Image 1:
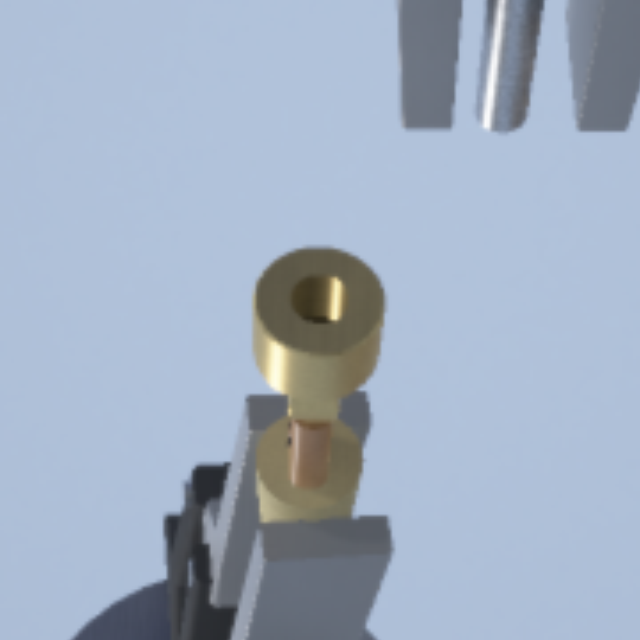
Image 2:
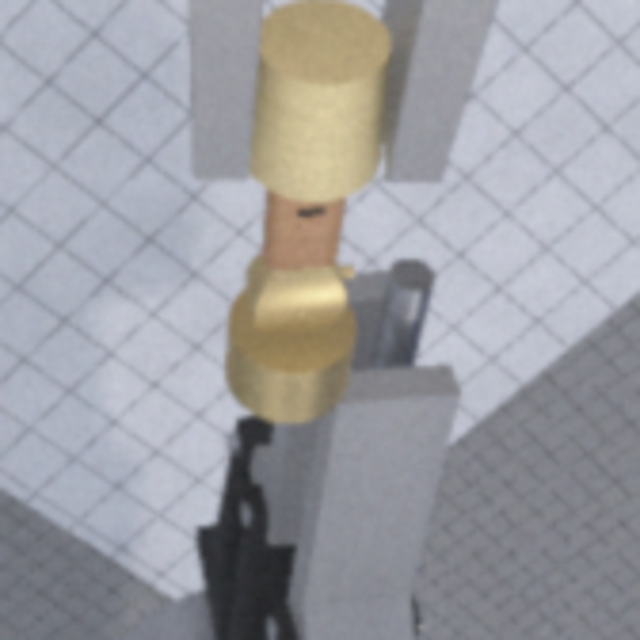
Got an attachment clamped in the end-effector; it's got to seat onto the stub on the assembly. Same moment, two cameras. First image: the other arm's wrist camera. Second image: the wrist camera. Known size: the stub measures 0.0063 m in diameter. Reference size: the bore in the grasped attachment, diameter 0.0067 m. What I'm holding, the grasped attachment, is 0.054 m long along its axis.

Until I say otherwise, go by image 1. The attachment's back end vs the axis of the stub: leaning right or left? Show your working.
Leading end at (319, 298)
50 mm back along its center line: (307, 498)
If it were straight, that would be at (327, 483)
The difference has a component of 18.9 px left
At about 7.08 px/mm, that's 18.9 / 7.08 = 2.7 mm
Its back end leans asin(2.7 / 50) = 3° that way, so its leading end points right
Final answer: Left
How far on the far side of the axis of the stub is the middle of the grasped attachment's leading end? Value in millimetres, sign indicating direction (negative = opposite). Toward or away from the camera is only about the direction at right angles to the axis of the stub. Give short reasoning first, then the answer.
Image 1: leading end at (319, 298), stub at (501, 112)
Image 2: leading end at (285, 374), stub at (412, 274)
Let g be the gap along the axis, d the offset away from image 1's camera, and s the offset to the right in image 1
s ≈ -20.0 mm
In image 1 it looks 23.5 mm out along the axis: 0.63 g - 0.77 d - 0.07 s = 23.5
In image 2 it looks -15.5 mm out along the axis: 0.72 g + 0.31 d + 0.62 s = -15.5
Solving: g = 6.0 mm, d = -23.8 mm
Final answer: -23.8
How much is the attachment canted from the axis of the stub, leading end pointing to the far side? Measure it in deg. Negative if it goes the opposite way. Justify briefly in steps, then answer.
Leading end at (319, 298)
50 mm back along its center line: (307, 498)
If it were straight, that would be at (327, 483)
The difference has a component of 16.1 px to the near side
At about 6.64 px/mm, that's 16.1 / 6.64 = 2.4 mm
Its back end leans asin(2.4 / 50) = 3° that way, so its leading end points to the far side
Final answer: 3
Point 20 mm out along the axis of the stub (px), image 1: (489, 208)
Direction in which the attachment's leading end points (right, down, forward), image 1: [0.05, -0.63, -0.78]
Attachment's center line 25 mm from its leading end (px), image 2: (301, 238)
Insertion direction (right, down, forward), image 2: [-0.02, 0.72, 0.70]
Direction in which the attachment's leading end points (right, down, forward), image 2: [0.02, 0.67, 0.74]
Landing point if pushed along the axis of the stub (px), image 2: (281, 405)
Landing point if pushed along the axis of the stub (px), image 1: (318, 270)
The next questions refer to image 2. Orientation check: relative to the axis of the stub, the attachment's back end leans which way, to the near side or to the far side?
Near side
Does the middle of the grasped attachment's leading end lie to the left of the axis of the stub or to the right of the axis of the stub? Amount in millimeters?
Left, 13.5 mm
